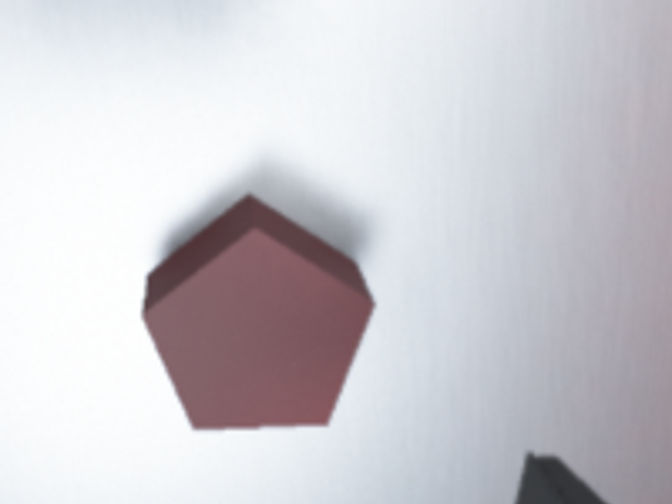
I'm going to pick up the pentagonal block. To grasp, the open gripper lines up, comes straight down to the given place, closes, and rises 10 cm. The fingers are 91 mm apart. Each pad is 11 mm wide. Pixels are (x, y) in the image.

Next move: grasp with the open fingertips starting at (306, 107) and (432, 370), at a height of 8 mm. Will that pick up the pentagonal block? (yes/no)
no
